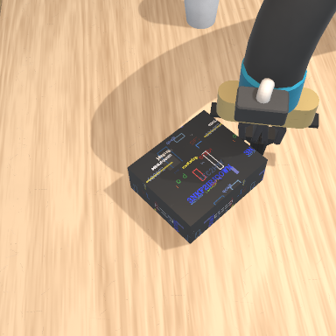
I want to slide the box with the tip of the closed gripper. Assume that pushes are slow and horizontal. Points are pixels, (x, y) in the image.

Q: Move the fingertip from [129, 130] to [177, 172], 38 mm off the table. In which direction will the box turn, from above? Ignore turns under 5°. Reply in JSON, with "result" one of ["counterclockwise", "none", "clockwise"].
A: {"result": "counterclockwise"}
